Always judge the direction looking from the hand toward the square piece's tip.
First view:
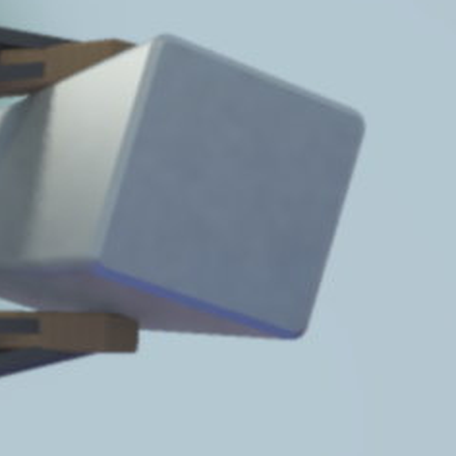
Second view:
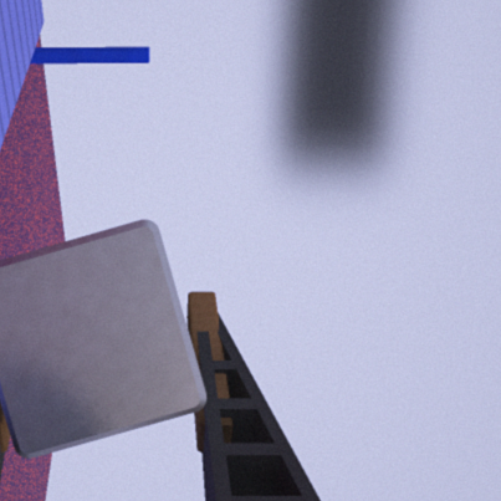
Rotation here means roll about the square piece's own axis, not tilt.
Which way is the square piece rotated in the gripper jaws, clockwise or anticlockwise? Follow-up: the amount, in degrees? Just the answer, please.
16° anticlockwise

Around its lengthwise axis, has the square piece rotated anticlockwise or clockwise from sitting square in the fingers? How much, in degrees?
16° anticlockwise

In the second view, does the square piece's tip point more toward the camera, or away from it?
Away

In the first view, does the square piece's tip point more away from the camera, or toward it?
Toward
